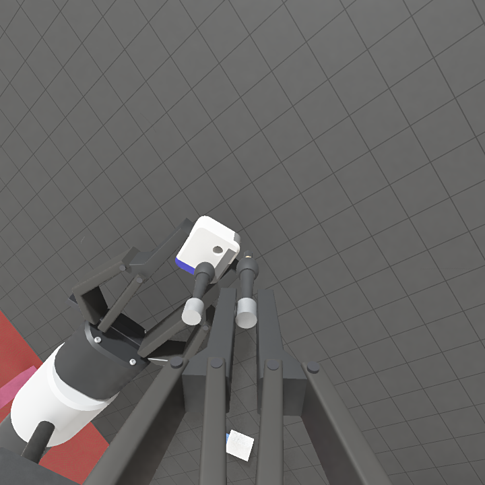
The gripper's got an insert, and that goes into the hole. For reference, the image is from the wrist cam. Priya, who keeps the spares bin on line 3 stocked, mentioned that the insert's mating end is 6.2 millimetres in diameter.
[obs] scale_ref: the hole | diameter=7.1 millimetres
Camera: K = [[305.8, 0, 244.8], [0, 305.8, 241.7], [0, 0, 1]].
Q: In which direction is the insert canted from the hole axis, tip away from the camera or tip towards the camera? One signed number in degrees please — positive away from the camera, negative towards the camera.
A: -1.2
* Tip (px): (248, 253)
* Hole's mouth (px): (217, 250)
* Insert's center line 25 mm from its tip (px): (247, 273)
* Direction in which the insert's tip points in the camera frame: [0.02, -0.46, 0.89]
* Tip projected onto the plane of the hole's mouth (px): (248, 253)
